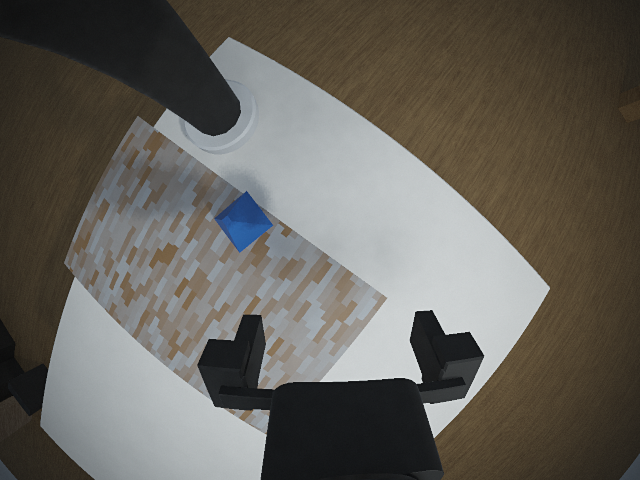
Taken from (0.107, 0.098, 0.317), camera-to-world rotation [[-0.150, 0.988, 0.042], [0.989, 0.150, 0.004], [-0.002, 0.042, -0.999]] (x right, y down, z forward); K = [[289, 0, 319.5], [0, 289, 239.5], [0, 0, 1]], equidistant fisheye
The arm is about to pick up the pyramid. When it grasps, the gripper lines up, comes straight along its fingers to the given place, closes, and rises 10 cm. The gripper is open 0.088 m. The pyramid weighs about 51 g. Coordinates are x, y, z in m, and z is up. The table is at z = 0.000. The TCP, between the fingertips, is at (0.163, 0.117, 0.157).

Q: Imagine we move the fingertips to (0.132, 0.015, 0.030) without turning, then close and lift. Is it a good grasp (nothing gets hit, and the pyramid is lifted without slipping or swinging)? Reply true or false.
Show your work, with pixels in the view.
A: Open fingertips: (198, 240) and (278, 239)
Their height above the table: 0.030 m
Way in: clear.
The fingers overlap it by 0.009 m from their tips.
They meet a corner or a slope.
That's too steep for friction to hold.
Answer: false

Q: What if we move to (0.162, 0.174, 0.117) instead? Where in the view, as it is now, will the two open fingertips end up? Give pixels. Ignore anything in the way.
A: (352, 320) and (462, 312)

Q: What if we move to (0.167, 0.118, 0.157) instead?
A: (264, 334) and (411, 331)

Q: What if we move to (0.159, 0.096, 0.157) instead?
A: (230, 315) and (379, 315)

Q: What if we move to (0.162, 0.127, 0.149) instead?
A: (283, 325) and (423, 321)

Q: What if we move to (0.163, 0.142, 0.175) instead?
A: (304, 347) and (460, 337)

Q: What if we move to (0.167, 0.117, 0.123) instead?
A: (272, 317) and (396, 314)

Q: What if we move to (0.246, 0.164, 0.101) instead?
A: (320, 400) and (419, 393)

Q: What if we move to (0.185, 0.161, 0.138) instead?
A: (330, 359) and (452, 349)
